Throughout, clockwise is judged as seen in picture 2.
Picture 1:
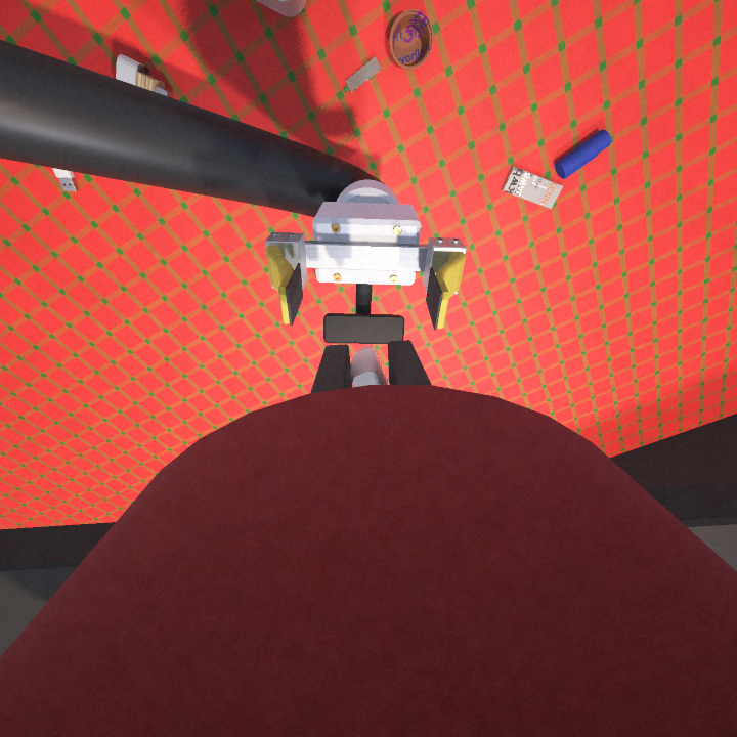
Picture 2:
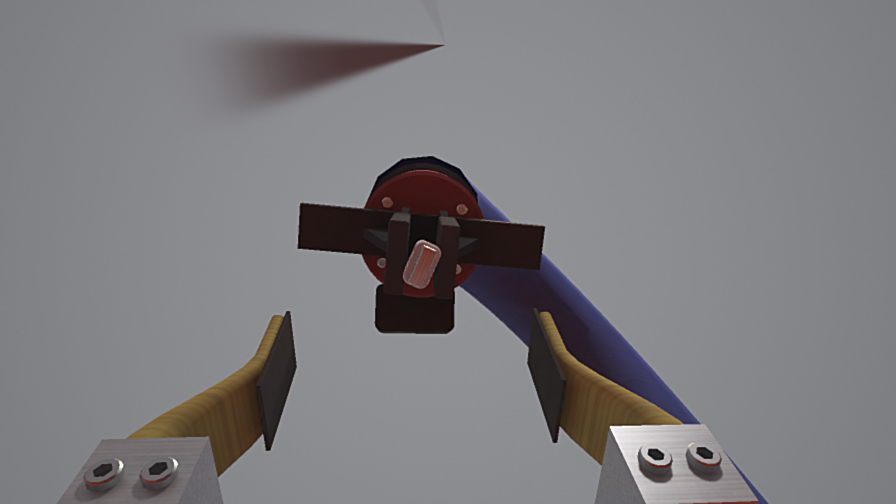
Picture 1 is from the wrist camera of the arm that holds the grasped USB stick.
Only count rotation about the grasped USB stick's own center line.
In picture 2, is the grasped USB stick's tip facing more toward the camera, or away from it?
toward
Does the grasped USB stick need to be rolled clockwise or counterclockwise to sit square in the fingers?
counterclockwise
